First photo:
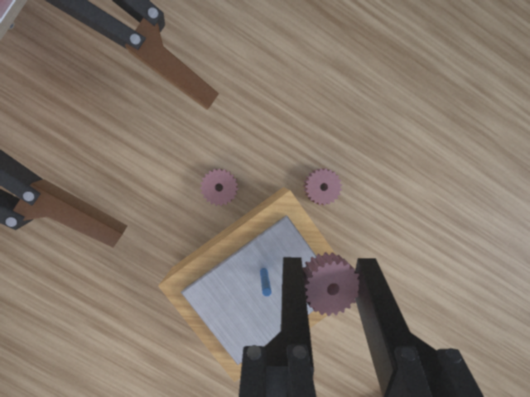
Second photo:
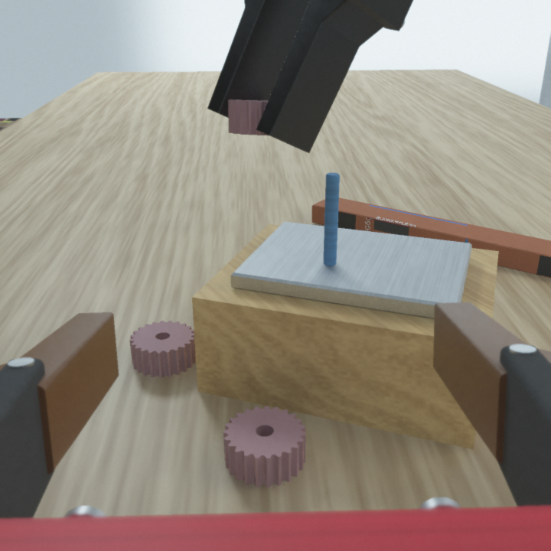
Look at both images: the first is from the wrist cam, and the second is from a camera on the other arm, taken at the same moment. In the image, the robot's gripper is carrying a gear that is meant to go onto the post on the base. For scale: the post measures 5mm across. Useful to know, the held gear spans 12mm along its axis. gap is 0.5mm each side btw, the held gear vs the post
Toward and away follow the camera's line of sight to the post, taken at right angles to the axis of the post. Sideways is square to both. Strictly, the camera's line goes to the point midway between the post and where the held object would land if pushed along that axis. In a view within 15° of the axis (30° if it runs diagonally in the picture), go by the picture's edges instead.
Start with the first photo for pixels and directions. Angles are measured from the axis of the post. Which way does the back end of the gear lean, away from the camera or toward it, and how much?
Away from the camera, 8.4 degrees.
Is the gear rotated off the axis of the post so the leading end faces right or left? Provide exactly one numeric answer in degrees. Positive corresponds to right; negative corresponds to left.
-3.3
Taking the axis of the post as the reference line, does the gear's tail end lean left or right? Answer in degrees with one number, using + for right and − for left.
3.3
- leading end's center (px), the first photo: (324, 278)
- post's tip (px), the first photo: (266, 292)
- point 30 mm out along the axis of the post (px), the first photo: (270, 318)
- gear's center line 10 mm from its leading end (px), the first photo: (332, 287)
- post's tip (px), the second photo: (332, 174)
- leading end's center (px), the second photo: (264, 133)
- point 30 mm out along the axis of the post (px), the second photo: (335, 86)
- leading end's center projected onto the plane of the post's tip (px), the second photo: (264, 162)
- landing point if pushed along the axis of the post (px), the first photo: (319, 271)
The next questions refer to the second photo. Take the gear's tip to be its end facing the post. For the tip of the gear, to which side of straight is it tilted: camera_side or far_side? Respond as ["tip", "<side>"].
["tip", "camera_side"]
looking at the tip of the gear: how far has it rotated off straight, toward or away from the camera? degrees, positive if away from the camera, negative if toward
-8.8°
